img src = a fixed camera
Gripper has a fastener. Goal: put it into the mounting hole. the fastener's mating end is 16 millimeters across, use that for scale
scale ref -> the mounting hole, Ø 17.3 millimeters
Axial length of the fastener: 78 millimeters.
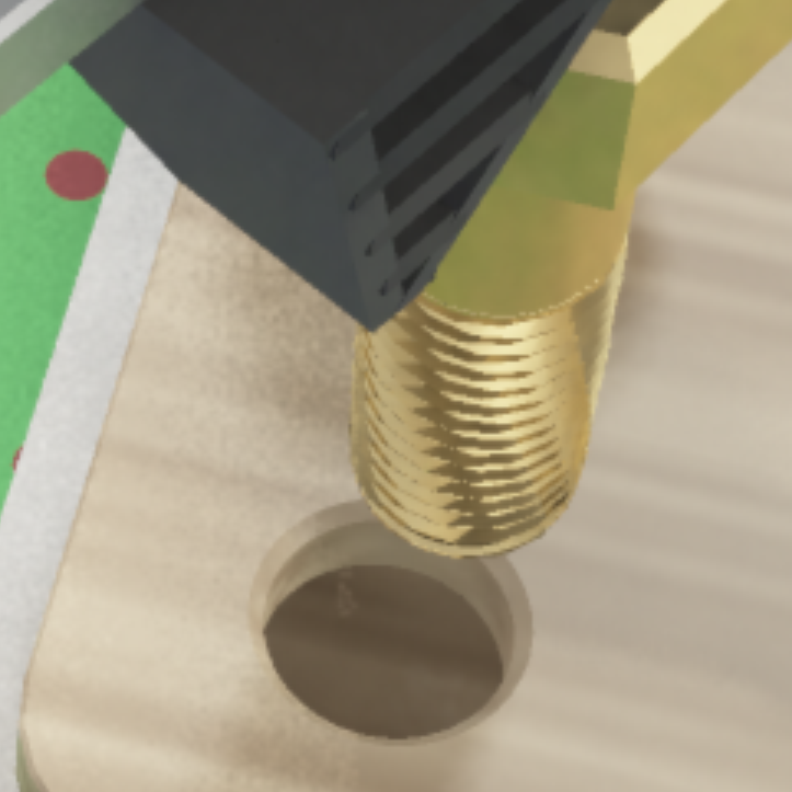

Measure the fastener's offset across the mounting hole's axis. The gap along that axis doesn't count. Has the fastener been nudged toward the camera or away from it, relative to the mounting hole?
Away from it

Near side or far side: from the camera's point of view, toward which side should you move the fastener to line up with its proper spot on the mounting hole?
Near side

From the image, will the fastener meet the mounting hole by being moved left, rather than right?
Yes

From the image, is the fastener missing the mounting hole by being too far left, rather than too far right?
No

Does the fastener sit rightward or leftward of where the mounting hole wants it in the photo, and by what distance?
Rightward, 2.6 mm

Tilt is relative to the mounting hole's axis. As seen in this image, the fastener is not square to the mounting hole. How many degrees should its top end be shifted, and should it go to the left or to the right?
2 degrees, to the right

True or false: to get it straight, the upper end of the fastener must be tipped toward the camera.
False

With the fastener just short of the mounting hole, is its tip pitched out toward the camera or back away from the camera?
Back away from the camera

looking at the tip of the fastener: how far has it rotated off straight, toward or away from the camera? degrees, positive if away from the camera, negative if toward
+9°
